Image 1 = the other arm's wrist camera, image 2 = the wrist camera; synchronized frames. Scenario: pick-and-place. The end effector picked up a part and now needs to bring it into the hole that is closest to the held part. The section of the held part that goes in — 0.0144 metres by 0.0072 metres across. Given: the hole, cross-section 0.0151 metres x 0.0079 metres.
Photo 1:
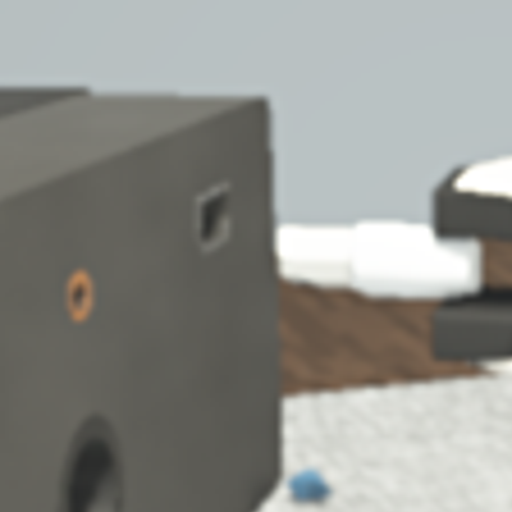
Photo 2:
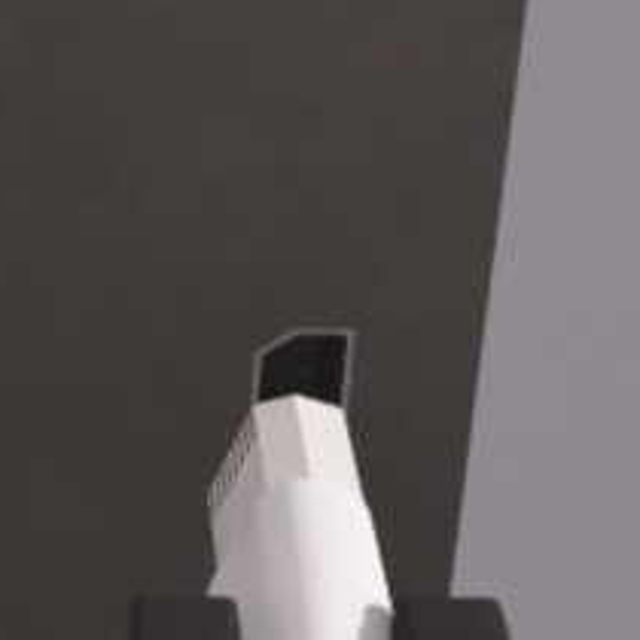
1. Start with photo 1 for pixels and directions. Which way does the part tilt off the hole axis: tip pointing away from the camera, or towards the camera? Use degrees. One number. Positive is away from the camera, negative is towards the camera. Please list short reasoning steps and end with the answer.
If it were straight, the part would be seen about 74° from end-on
It's seen about 75° from end-on
Its tail end leans 75 - 74 = 1° away from the camera, so its tip points towards the camera
=> -1
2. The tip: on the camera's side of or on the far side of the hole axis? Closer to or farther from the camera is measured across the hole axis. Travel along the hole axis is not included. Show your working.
Photo 1: tip at [290, 257], hole at [213, 218]
Photo 2: tip at [268, 459], hole at [299, 401]
Let g be the gap along the axis, d the offset away from photo 1's camera, and s the offset downward in photo 1
s ≈ 6.0 mm
In photo 1 it looks 12.1 mm out along the axis: 0.95 g + 0.31 d = 12.1
In photo 2 it looks 4.2 mm out along the axis: 0.63 g + 0.7 d - 0.34 s = 4.2
Solving: g = 13.9 mm, d = -3.6 mm
=> Camera's side
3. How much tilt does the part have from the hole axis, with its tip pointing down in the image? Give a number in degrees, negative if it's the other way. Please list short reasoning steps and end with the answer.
Tip at [290, 257]
20 mm back along its center line: [414, 262]
If it were straight, that would be at [414, 261]
The difference has a component of 1.7 px down in the image
At about 6.37 px/mm, that's 1.7 / 6.37 = 0.3 mm
Its tail end leans asin(0.3 / 20) = 1° that way, so its tip points up in the image
=> -1
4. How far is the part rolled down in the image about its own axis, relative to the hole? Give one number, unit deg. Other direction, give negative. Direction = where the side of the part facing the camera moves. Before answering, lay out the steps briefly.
Across its tip, its midline runs from [289, 280] to [292, 235]
Matched to the hole, that would run from [291, 279] to [290, 235]
So it's rolled about 19° up in the image
=> -19
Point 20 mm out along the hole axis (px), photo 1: [333, 221]
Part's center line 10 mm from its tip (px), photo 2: [283, 544]
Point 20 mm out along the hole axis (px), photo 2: [334, 555]
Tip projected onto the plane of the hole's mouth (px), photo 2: [248, 357]
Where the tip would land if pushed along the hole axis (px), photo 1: [205, 255]
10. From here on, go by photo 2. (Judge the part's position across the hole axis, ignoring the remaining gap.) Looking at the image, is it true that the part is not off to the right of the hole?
Yes
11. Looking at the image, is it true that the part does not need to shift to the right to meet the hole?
No
